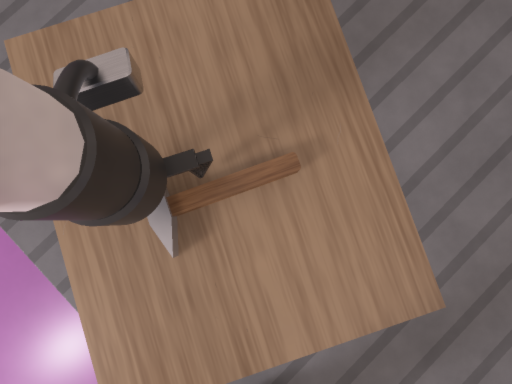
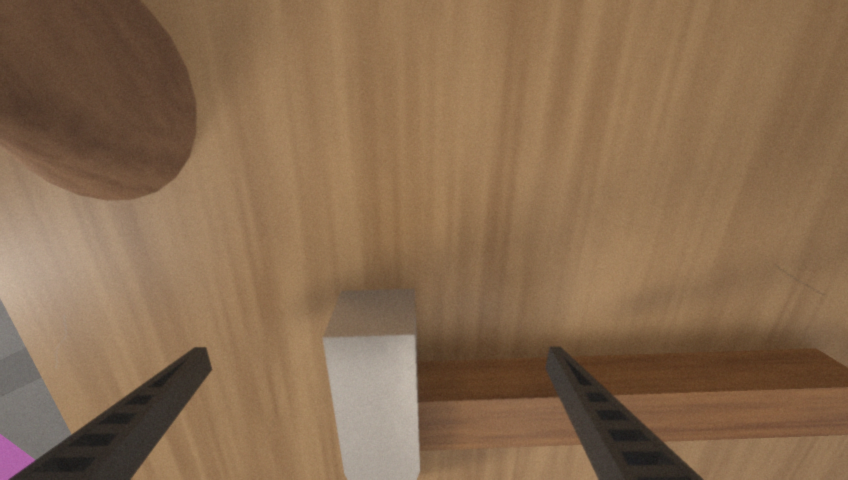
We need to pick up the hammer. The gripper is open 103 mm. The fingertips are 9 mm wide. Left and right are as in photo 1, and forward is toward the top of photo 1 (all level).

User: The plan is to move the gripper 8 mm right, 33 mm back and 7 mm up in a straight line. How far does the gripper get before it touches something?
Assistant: About 9 mm
